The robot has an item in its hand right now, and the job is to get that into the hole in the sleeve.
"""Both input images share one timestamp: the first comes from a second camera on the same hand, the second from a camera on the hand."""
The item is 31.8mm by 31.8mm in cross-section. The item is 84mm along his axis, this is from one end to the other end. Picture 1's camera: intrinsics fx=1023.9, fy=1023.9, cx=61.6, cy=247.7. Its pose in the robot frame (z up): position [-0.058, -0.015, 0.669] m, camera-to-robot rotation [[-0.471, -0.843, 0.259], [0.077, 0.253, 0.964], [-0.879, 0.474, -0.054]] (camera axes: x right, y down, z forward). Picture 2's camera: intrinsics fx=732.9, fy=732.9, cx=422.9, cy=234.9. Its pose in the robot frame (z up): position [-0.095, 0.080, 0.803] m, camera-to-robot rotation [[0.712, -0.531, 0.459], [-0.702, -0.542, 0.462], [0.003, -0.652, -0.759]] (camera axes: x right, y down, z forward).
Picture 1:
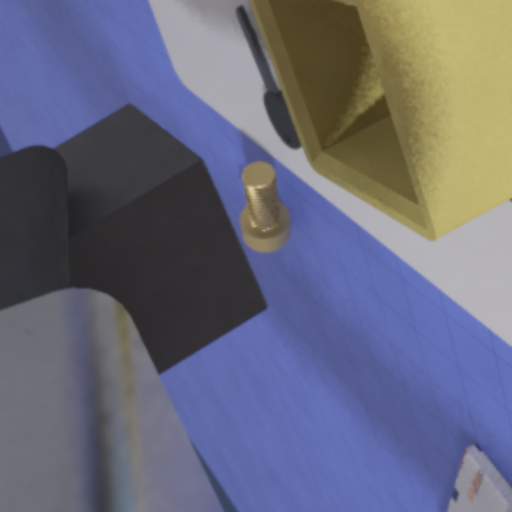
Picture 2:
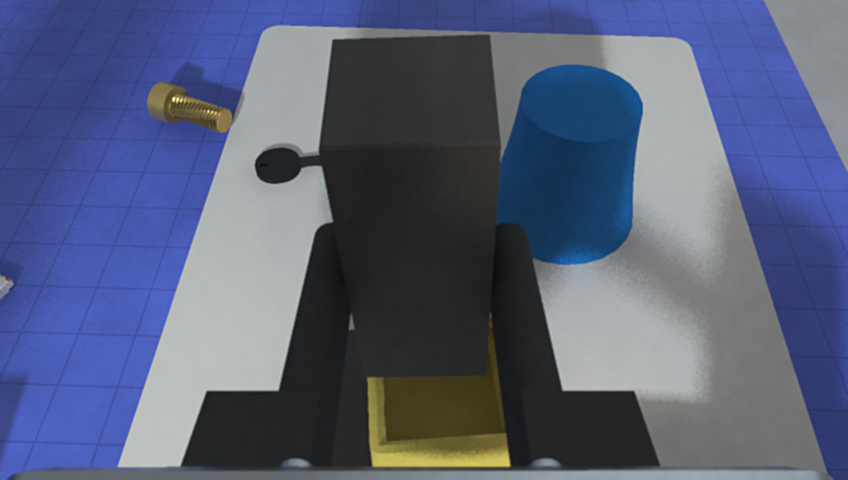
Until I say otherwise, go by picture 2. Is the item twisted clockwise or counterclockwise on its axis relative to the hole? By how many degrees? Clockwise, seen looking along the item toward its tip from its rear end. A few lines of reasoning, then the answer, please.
Across its tip, its midline runs from [369, 326] to [480, 324]
Matched to the hole, that would run from [369, 330] to [480, 320]
So it's rolled about 4° clockwise
So: Clockwise, 4°
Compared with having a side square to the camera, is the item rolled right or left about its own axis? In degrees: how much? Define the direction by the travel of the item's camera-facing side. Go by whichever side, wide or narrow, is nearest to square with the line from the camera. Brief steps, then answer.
Across its tip, its midline runs from [369, 326] to [480, 324]
Square to the camera, that would run from [369, 329] to [480, 322]
So it's rolled about 3° left
So: Left, 3°
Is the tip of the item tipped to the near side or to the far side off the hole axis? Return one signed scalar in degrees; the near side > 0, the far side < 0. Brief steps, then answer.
If it were straight, the item would be seen about 34° from end-on
It's seen about 32° from end-on
Its rear end leans 34 - 32 = 2° to the near side, so its tip points to the far side
So: -2
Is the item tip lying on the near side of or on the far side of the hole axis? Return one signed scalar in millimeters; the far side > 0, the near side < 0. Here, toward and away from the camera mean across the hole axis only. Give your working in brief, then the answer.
Picture 2: tip at [424, 325], hole at [443, 377]
Picture 1: tip at [198, 201], hole at [330, 95]
Let g be the gap along the axis, d the offset away from picture 2's camera, and s the offset to the right in picture 2
s ≈ -5.8 mm
In picture 2 it looks 13.7 mm out along the axis: 0.5 g + 0.87 d + 0.02 s = 13.7
In picture 1 it looks 28.2 mm out along the axis: 0.94 g + 0.29 d - 0.18 s = 28.2
Solving: g = 29.2 mm, d = -0.9 mm
So: -0.9
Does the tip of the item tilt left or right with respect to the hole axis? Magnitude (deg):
Right, 2°
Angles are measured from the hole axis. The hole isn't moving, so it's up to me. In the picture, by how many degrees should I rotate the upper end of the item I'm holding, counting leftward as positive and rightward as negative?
-2°
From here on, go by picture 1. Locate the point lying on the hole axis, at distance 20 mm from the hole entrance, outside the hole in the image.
[231, 148]
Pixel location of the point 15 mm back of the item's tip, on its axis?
[125, 244]
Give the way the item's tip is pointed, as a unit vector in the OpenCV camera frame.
[0.86, -0.51, 0.06]
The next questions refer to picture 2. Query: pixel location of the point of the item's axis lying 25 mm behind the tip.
[421, 271]
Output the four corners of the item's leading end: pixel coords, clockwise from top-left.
[371, 281], [478, 279], [483, 374], [366, 376]
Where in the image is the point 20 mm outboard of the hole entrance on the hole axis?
[445, 341]
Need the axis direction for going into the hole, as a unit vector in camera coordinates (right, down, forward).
[0.00, 0.65, 0.76]
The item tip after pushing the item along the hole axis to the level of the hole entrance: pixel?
[424, 379]
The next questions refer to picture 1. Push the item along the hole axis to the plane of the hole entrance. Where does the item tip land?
[340, 123]
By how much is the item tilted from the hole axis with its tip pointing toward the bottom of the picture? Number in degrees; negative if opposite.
-3
